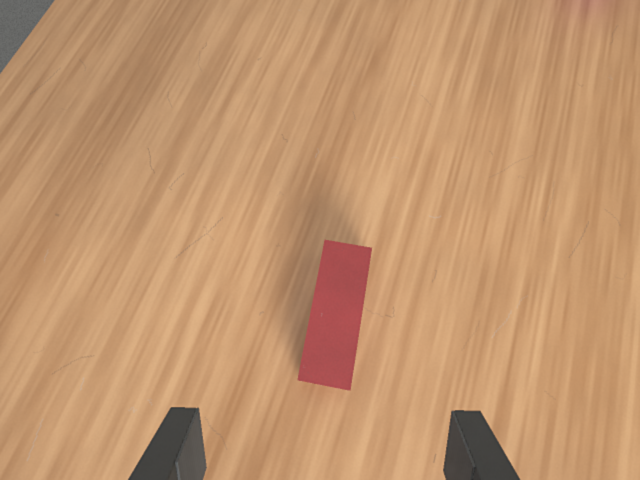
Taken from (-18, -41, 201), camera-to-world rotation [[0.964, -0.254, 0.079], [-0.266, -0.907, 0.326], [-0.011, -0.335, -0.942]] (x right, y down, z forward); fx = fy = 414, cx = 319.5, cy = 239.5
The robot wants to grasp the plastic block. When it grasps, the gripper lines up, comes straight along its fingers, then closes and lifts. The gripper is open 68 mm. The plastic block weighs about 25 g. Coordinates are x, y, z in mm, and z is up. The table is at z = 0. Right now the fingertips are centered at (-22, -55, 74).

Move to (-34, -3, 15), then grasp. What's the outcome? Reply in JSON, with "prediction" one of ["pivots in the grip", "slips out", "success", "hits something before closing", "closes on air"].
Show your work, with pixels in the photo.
Open fingertips: (192, 309) and (343, 310)
Their height above the table: 15 mm
Way in: a finger hits the plastic block at (356, 351).
Answer: {"prediction": "hits something before closing"}
